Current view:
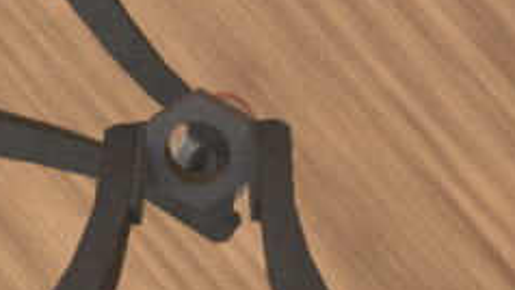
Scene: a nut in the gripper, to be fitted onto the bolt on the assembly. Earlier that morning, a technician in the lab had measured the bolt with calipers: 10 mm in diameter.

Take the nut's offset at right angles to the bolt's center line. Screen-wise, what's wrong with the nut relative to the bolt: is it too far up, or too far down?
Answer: It's too far up on the screen.
